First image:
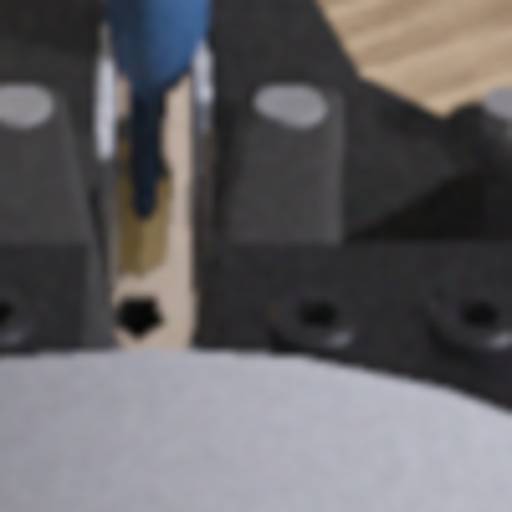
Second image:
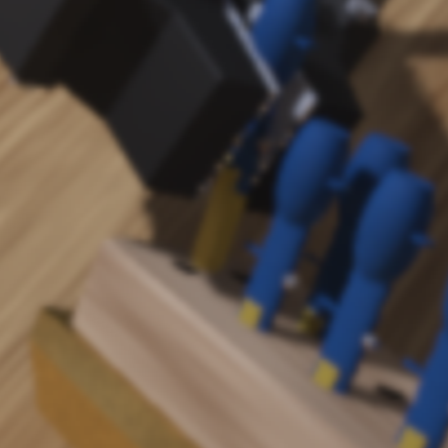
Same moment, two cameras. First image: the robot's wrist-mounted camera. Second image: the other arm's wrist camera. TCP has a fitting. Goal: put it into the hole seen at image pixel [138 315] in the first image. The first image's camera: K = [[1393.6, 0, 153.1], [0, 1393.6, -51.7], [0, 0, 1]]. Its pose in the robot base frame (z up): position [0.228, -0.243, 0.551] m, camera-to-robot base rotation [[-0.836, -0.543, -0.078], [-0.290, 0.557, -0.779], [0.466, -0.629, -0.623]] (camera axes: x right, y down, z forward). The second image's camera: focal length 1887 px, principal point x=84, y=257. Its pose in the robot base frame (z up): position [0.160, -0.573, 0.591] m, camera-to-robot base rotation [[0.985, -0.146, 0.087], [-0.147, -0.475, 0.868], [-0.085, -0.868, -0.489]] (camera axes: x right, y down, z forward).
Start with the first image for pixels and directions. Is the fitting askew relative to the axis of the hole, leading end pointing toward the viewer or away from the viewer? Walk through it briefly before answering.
Leading end at x=139, y=263
30 mm back along its center line: x=152, y=67
If it were straight, that would be at x=140, y=57
The difference has a component of 9.6 px toward the viewer
At about 9.52 px/mm, that's 9.6 / 9.52 = 1.0 mm
Its rear end leans asin(1.0 / 30) = 2° that way, so its leading end points away from the viewer
So: away
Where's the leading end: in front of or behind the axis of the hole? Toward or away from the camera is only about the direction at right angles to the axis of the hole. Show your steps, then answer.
The first image: leading end at x=139, y=263, hole at x=138, y=315
The second image: leading end at x=204, y=268, hole at x=186, y=268
Let g be the gap along the axis, d the offset away from the first image's camera, and s the offset to the right in the first image
s ≈ 0.1 mm
In the first image it looks 4.8 mm out along the axis: 0.51 g + 0.86 d = 4.8
In the second image it looks 1.0 mm out along the axis: 0.97 g - 0.2 d - 0.16 s = 1.0
Solving: g = 2.0 mm, d = 4.4 mm
So: behind
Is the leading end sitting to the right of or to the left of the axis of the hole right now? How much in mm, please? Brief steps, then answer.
Leading end at x=139, y=263, hole at x=138, y=315
Gap along the axis ≈ 2.0 mm
Pushed straight in, it lands at x=139, y=274
Its miss has a component of 1.0 px to the right
Scale that way ≈ 10.5 px/mm
Offset = 1.0 / 10.5 = 0.1 mm
So: 0.1 mm right
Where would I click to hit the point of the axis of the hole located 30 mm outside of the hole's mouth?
x=138, y=116
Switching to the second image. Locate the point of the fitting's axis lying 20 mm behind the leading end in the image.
x=245, y=144
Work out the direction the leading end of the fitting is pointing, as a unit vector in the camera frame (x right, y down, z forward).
[-0.28, 0.92, 0.26]
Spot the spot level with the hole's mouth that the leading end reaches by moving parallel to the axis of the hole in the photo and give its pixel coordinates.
x=200, y=280
